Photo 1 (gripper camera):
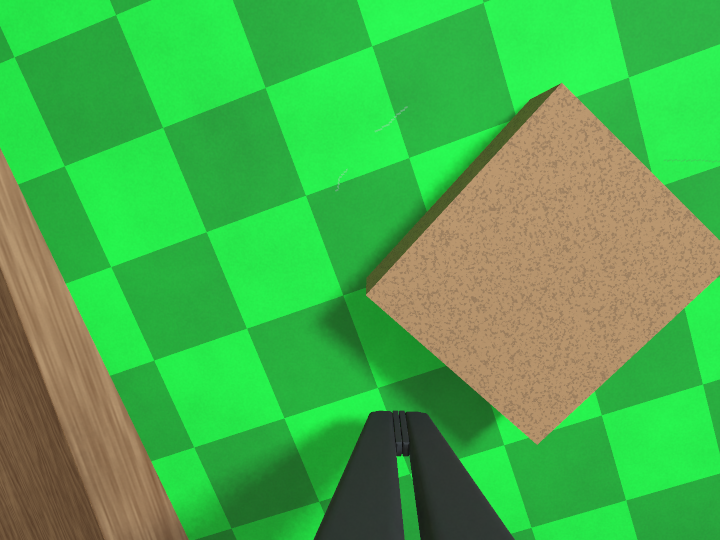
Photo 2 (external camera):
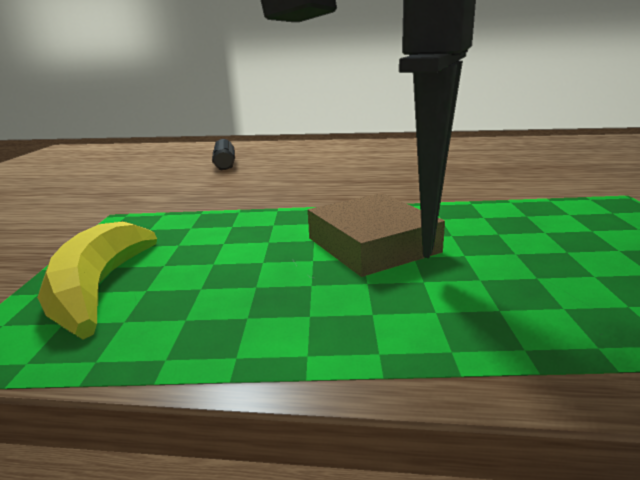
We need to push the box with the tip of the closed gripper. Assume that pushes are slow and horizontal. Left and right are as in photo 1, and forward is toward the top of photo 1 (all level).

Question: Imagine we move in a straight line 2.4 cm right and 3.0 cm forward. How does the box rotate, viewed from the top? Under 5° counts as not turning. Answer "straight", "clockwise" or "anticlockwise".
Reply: straight
